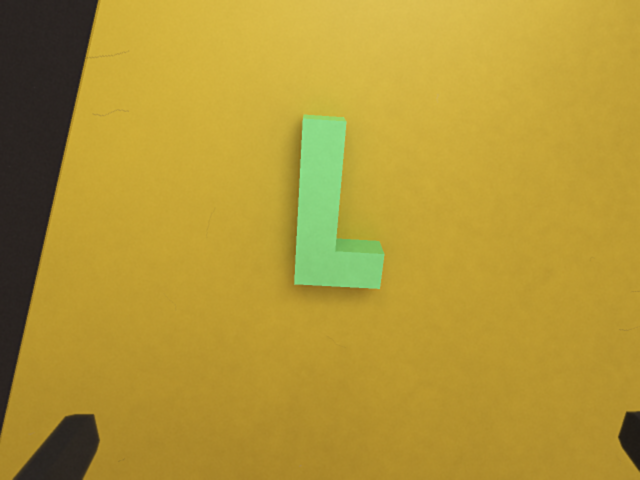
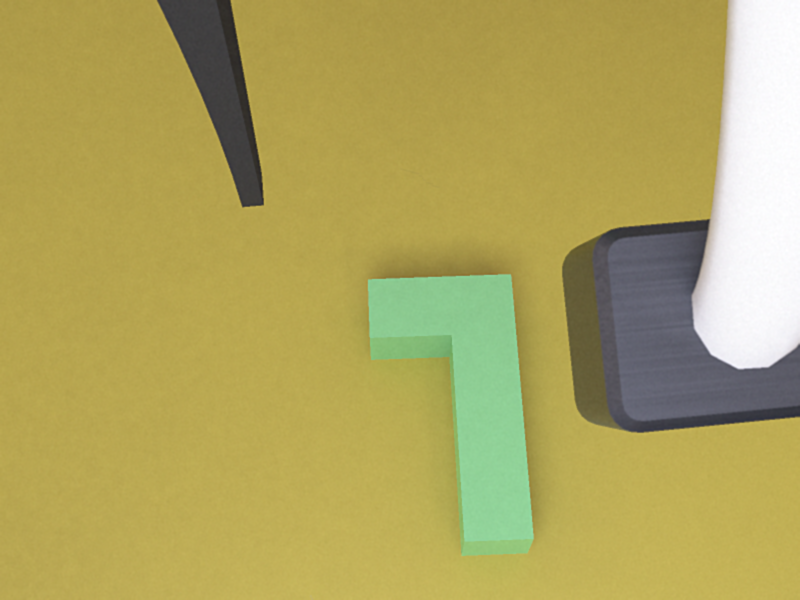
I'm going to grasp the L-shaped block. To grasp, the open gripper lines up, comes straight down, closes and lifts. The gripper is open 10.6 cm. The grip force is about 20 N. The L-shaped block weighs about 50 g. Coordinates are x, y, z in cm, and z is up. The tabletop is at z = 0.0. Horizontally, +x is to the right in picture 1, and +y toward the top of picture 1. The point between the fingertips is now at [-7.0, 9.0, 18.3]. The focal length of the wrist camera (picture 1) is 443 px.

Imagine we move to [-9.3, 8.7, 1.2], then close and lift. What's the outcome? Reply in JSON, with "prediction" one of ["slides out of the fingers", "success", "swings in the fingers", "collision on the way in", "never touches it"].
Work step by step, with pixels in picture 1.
Open fingertips: [194, 202] and [383, 202]
Their height above the table: 1.2 cm
Way in: clear.
The fingers overlap it by 0.9 cm from their tips.
Width at the pads: 2.3 cm
Once gripped, the pads press on it about 5° from head-on.
Weight: about 50 g
Center of mass: [327, 217], 1.0 cm horizontally from the middle of where it's gripped
The pads can hold that.
Answer: {"prediction": "success"}
